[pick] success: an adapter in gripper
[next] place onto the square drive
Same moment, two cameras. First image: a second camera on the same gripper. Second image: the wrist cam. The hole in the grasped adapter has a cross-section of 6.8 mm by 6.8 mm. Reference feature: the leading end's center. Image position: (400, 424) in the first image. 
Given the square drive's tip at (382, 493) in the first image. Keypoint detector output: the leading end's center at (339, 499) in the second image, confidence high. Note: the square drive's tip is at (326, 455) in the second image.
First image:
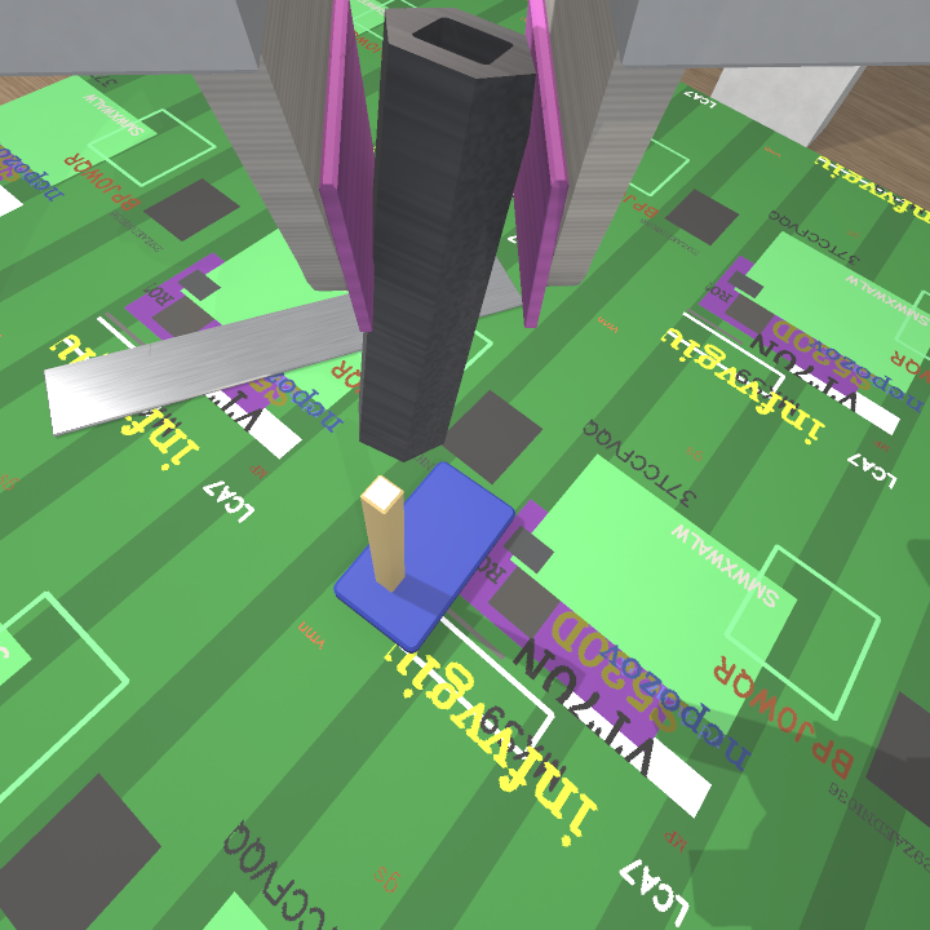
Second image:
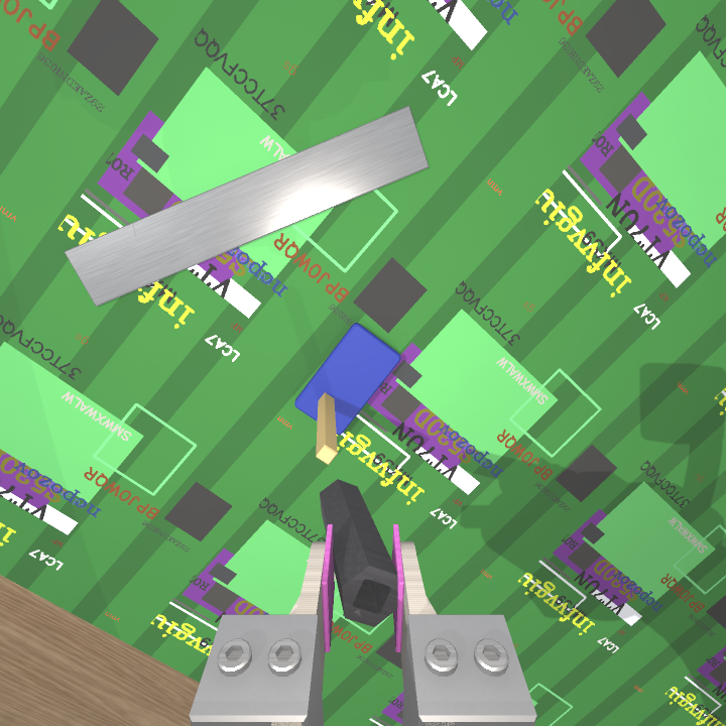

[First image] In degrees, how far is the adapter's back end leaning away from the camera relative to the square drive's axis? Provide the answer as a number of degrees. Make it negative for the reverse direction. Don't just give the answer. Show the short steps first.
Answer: If it were straight, the adapter would be seen about 31° from end-on
It's seen about 40° from end-on
Its back end leans 40 - 31 = 9° farther from the camera, so its leading end points closer to the camera
=> 9

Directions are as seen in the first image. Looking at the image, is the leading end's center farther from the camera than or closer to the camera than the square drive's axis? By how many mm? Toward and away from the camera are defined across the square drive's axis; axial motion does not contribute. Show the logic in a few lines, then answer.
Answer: The first image: leading end at (400, 424), square drive at (382, 493)
The second image: leading end at (339, 499), square drive at (326, 455)
Let g be the gap along the axis, d the offset away from the first image's camera, and s the offset to the right in the first image
s ≈ 3.9 mm
In the first image it looks 10.1 mm out along the axis: 0.41 g + 0.91 d - 0.04 s = 10.1
In the second image it looks 14.3 mm out along the axis: 0.46 g - 0.89 d - 0.08 s = 14.3
Solving: g = 28.6 mm, d = -1.6 mm
=> closer, 1.6 mm

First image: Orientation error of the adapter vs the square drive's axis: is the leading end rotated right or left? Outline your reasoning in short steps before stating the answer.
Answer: Leading end at (400, 424)
30 mm back along its center line: (429, 253)
If it were straight, that would be at (398, 277)
The difference has a component of 33.7 px right
At about 9.31 px/mm, that's 33.7 / 9.31 = 3.6 mm
Its back end leans asin(3.6 / 30) = 7° that way, so its leading end points left
=> left

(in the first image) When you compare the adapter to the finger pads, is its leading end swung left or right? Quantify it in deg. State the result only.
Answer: left, 11°

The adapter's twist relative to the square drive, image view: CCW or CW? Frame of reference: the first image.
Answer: CCW

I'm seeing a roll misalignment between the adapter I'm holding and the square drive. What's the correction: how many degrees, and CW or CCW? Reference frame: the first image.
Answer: 11° CW
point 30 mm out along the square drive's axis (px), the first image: (374, 412)
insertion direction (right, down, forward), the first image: [-0.09, 0.45, 0.89]
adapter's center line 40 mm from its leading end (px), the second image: (363, 570)
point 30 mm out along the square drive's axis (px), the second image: (327, 498)
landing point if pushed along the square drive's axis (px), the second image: (337, 458)
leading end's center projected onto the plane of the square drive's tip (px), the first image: (402, 499)
